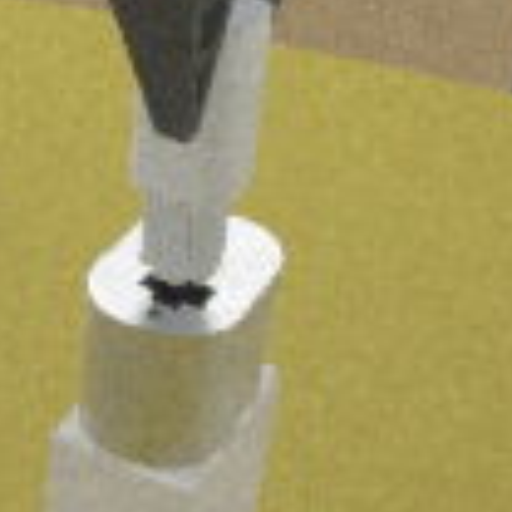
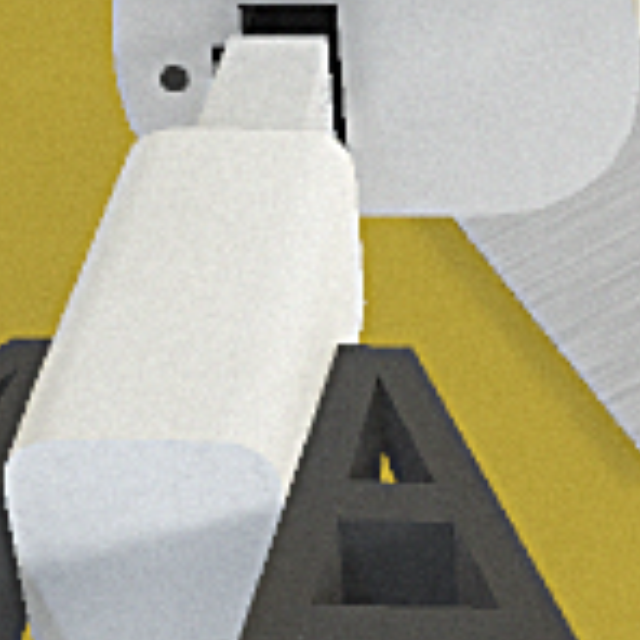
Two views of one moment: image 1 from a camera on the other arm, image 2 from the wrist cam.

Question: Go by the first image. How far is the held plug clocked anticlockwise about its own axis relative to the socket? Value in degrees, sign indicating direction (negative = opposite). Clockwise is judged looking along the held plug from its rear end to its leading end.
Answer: 0
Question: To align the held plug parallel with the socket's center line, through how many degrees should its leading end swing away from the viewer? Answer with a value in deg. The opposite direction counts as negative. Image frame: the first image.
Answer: 0
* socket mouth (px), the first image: [177, 287]
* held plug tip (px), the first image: [180, 265]
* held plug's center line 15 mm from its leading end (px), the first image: [190, 182]
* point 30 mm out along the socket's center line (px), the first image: [196, 118]
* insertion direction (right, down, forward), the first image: [-0.02, 0.78, 0.63]
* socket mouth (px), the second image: [293, 77]
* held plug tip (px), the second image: [285, 109]
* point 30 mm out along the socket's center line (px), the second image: [218, 337]
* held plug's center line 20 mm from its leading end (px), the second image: [235, 279]
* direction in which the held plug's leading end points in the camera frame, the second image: [0.00, -0.49, 0.87]
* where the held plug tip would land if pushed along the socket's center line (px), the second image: [294, 78]
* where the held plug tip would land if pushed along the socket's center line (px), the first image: [178, 287]
